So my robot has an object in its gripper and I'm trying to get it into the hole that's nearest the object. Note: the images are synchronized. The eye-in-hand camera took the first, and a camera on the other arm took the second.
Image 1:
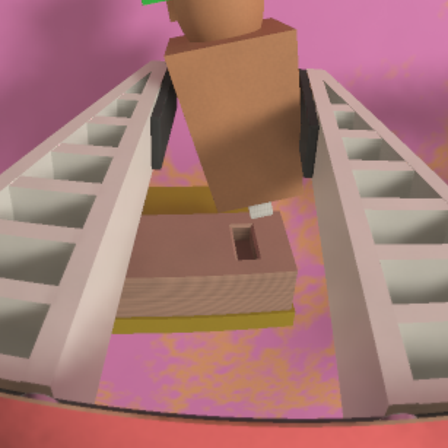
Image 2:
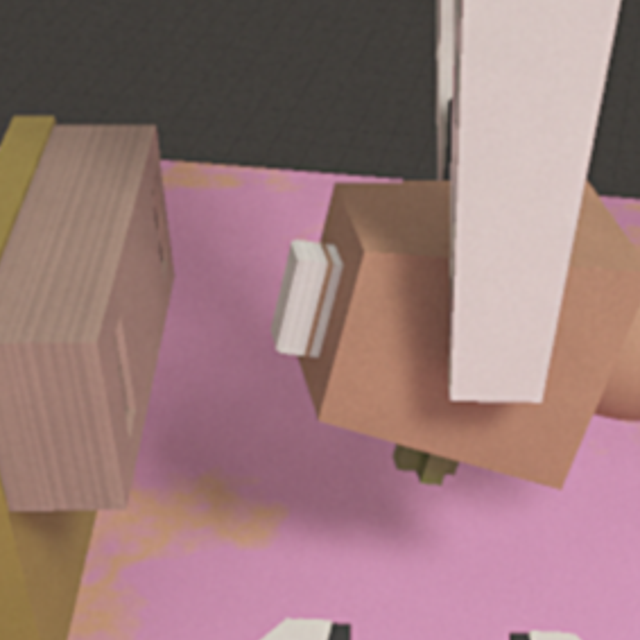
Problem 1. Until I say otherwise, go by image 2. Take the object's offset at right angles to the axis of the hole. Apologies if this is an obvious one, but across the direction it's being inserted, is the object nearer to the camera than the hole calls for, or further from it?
nearer
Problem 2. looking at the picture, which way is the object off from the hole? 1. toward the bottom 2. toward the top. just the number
2
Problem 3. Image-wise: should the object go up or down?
Down
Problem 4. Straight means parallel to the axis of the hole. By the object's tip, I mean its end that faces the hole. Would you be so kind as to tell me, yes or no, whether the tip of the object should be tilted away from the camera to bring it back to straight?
Yes
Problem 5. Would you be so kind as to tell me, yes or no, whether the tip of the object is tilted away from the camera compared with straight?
No
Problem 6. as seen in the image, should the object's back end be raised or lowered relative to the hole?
it should be raised.
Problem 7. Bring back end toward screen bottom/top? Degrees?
Toward screen top, 7.4°
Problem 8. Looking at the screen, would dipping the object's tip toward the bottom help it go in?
Yes
